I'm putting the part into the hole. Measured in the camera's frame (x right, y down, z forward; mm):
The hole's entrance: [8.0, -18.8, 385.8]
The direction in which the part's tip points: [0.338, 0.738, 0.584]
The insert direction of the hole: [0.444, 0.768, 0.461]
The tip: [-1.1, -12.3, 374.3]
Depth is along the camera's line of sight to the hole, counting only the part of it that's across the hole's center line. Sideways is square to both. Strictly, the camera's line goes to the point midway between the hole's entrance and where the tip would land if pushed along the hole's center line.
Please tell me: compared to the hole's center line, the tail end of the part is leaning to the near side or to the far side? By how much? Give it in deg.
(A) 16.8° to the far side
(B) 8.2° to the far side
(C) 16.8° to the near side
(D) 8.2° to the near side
D

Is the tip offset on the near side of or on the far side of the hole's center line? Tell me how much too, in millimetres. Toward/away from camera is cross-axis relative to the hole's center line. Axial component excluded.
near side, 11 mm

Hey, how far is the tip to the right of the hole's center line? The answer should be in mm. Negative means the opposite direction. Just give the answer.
-11

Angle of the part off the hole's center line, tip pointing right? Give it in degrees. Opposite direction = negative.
-4.7
